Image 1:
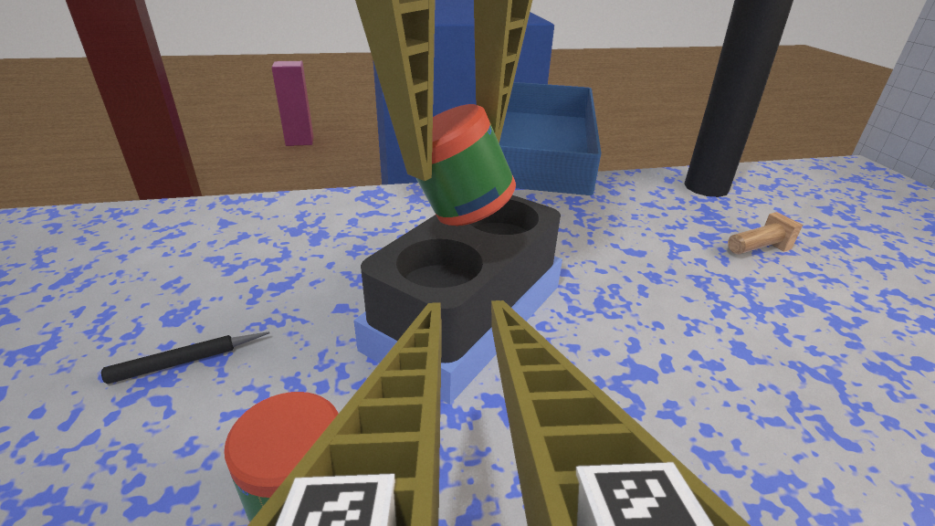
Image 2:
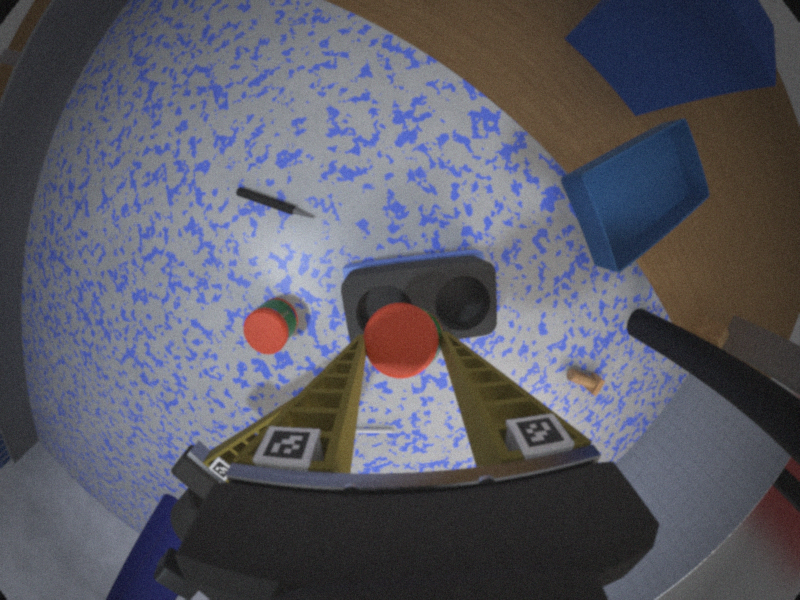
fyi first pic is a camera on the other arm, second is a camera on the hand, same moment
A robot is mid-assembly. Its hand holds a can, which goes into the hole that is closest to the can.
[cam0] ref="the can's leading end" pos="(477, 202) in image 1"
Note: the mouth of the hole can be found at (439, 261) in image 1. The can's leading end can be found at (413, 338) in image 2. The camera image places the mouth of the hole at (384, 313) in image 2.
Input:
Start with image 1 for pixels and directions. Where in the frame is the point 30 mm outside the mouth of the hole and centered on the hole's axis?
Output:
(439, 210)
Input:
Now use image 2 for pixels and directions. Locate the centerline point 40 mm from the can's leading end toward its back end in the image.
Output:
(399, 340)
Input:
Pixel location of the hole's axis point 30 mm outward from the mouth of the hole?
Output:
(385, 327)
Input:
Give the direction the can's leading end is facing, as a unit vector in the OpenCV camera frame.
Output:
[0.22, 0.06, 0.97]
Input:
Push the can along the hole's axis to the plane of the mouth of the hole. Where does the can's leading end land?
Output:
(409, 323)
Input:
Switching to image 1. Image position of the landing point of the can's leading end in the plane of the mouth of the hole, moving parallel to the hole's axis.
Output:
(475, 252)
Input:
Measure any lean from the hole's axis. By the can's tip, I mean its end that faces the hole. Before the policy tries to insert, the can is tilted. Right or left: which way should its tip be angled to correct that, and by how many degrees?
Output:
Left, 26 degrees
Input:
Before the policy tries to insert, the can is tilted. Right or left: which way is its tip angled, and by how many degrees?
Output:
Right, 26 degrees
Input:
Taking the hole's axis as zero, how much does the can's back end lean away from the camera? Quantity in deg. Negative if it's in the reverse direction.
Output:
1
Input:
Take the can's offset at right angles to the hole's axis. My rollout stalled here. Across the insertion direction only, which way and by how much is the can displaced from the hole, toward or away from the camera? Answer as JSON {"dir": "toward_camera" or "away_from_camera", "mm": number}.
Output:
{"dir": "away_from_camera", "mm": 9.0}
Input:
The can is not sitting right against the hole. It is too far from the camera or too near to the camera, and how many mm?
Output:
Too far from the camera, by 9.0 mm.
